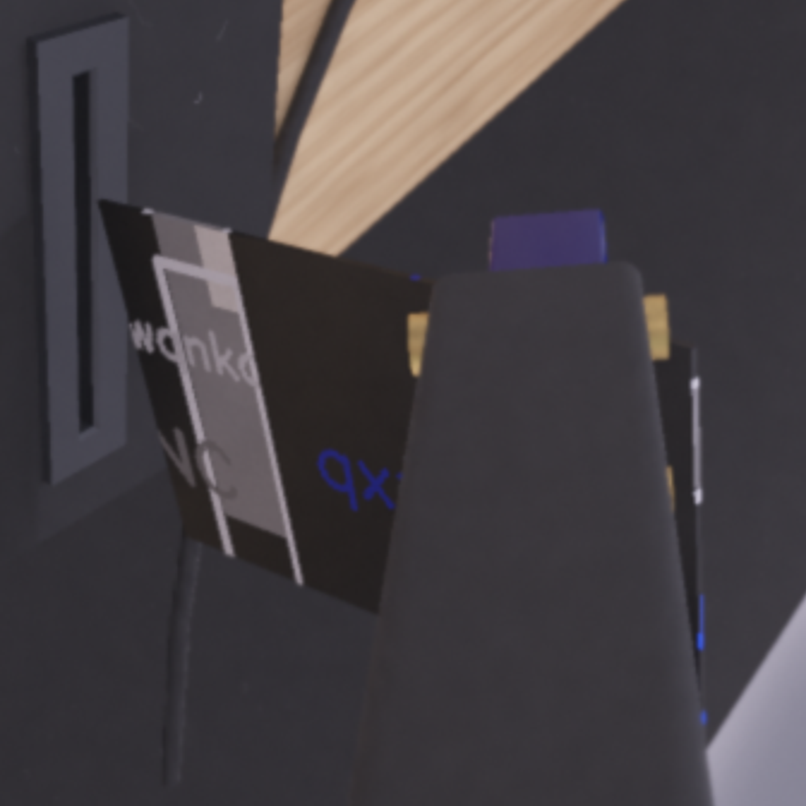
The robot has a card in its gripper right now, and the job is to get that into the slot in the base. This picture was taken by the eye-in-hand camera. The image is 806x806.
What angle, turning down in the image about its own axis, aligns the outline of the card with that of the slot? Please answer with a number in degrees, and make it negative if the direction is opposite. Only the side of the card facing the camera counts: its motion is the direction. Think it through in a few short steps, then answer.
Across its tip, its midline runs from x=101, y=209 to x=185, y=527
Matched to the slot, that would run from x=117, y=201 to x=171, y=536
So it's rolled about 6° down in the image
Final answer: -6
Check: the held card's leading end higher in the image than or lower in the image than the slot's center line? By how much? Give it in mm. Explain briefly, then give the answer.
Tip at x=146, y=379, slot at x=87, y=268
Gap along the axis ≈ 12.7 mm
Pushed straight in, it lands at x=81, y=342
Its miss has a component of 67.5 px down in the image
Scale that way ≈ 7.17 px/mm
Offset = 67.5 / 7.17 = 9.4 mm
Final answer: 9.4 mm lower
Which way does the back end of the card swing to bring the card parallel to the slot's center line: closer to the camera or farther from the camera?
Farther
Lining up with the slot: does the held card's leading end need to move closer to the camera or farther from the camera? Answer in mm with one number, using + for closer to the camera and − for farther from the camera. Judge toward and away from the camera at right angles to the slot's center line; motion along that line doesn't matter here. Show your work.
Tip at x=146, y=379, slot at x=87, y=268
Gap along the axis ≈ 12.7 mm
Pushed straight in, it lands at x=81, y=342
Its miss has a component of 31.8 px farther from the camera
Scale that way ≈ 4.65 px/mm
Offset = 31.8 / 4.65 = 6.8 mm
Final answer: 6.8
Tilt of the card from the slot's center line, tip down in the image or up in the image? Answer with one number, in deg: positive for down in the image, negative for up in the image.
8
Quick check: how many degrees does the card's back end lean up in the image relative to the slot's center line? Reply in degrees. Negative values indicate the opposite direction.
8
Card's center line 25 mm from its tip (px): x=279, y=424
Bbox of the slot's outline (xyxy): [76, 73, 96, 436]
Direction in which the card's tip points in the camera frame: [-0.80, -0.26, 0.54]
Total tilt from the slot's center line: 13°
